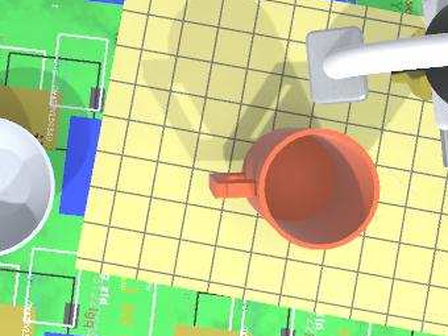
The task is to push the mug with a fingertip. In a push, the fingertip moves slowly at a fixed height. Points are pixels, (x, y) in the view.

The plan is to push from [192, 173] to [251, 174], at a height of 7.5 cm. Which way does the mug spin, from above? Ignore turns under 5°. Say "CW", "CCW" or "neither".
neither
